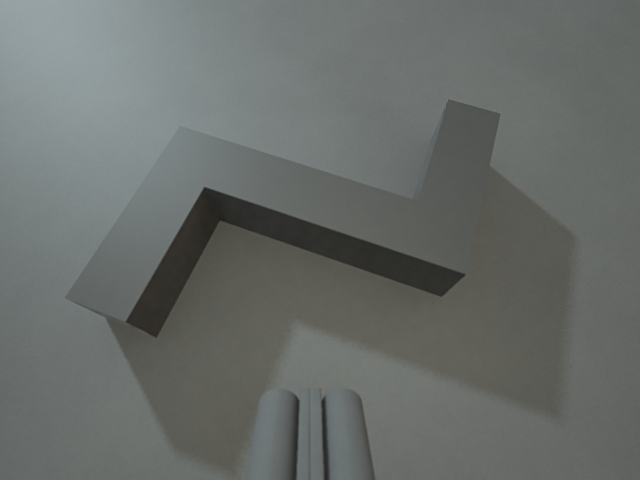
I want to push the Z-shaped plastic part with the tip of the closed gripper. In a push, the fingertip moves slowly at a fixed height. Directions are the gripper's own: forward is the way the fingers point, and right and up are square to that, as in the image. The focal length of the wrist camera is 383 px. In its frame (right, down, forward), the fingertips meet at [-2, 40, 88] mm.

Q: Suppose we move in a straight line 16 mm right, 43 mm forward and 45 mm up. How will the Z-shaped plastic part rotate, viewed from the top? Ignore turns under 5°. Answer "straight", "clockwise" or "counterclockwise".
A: counterclockwise

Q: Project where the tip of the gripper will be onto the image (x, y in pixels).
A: [364, 182]

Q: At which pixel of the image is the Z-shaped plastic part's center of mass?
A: [311, 211]
